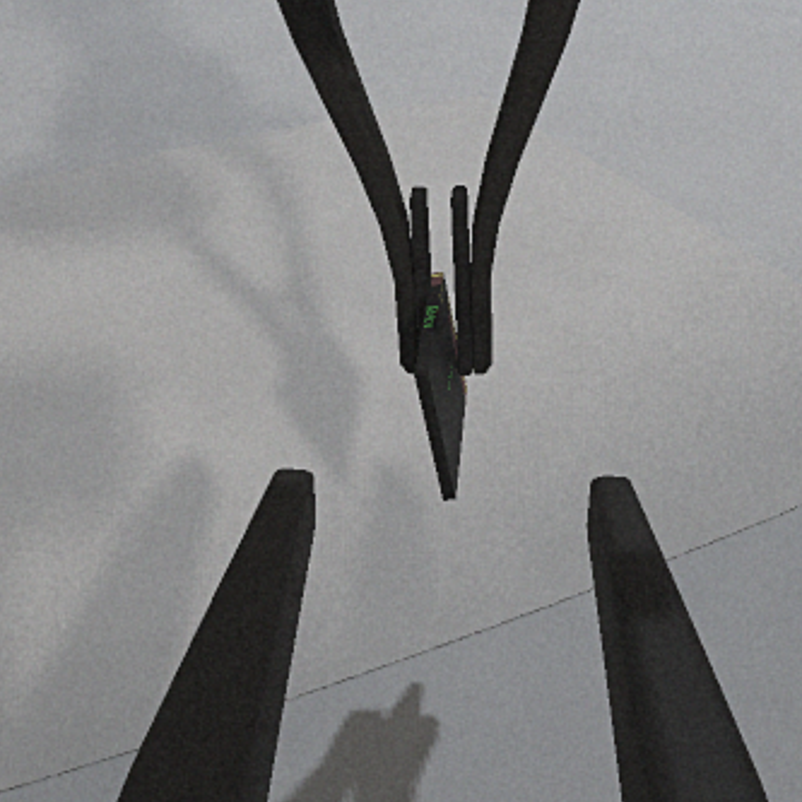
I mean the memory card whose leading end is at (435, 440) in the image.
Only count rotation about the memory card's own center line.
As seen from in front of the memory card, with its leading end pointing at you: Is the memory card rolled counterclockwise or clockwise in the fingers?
Counterclockwise
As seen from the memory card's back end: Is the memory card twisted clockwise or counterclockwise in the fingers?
Clockwise
